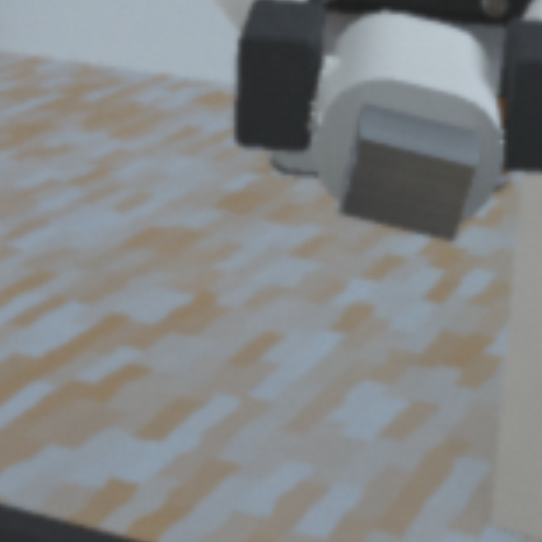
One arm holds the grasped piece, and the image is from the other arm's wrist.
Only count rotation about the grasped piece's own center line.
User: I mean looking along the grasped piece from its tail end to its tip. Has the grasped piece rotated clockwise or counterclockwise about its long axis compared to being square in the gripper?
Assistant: Counterclockwise
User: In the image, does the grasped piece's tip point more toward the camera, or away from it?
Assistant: Toward
